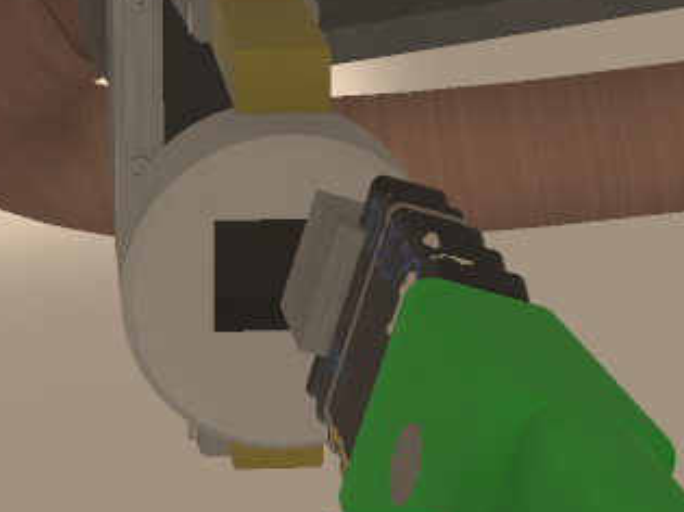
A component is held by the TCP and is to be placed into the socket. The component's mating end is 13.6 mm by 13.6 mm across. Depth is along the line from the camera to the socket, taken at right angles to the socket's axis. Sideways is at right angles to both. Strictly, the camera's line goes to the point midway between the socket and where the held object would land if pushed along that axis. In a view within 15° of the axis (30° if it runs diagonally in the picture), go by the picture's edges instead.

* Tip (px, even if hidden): (356, 261)
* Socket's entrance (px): (272, 275)
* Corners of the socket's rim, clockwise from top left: (214, 220), (332, 218), (330, 329), (214, 332)
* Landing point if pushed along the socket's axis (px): (324, 200)
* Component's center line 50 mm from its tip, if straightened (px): (472, 487)
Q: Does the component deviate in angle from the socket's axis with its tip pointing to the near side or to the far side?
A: Far side
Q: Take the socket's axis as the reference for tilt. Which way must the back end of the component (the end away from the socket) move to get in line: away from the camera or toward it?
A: Away from the camera
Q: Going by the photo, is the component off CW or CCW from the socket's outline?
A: It's off 17° CW.
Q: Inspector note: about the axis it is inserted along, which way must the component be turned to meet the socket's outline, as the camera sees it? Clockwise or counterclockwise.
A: counterclockwise
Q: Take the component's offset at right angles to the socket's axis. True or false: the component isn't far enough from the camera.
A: True
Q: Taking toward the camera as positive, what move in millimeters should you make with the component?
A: -6.5 mm
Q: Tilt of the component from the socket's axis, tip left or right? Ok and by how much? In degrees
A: Left, 1 deg
